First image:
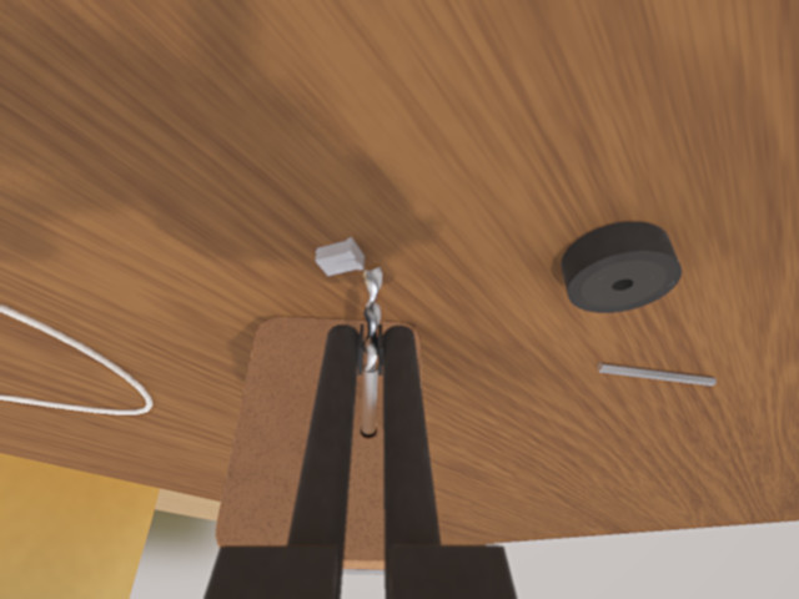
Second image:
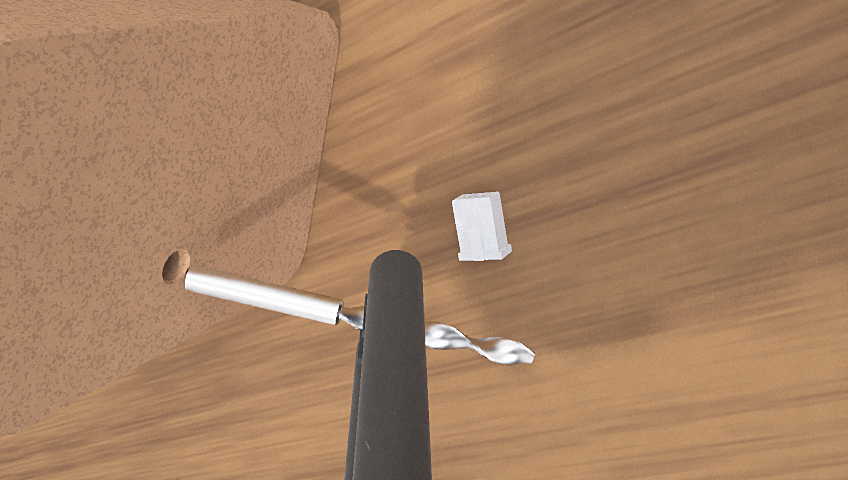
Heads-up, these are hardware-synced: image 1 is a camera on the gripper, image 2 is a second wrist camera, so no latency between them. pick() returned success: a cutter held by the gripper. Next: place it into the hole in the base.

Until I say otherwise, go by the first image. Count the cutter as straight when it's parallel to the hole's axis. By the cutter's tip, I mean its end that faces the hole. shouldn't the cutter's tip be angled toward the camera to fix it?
no

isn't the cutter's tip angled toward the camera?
yes

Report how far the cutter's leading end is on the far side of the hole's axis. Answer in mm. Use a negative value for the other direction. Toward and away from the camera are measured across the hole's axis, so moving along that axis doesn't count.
-1.8
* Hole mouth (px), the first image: (368, 428)
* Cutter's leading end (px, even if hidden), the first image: (368, 428)
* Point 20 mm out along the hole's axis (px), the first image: (369, 412)
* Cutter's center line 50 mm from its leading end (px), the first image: (371, 341)
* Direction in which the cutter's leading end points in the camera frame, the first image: [-0.05, 0.82, 0.57]
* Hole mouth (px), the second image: (176, 266)
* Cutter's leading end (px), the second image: (187, 276)
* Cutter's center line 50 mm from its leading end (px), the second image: (395, 325)
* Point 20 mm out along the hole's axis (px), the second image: (242, 299)
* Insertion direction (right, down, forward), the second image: [-0.87, -0.36, 0.35]
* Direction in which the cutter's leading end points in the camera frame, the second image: [-0.97, -0.22, 0.03]
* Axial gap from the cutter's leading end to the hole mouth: 5.2 mm
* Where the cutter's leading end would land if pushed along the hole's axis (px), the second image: (170, 268)
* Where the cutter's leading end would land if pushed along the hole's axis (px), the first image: (368, 432)
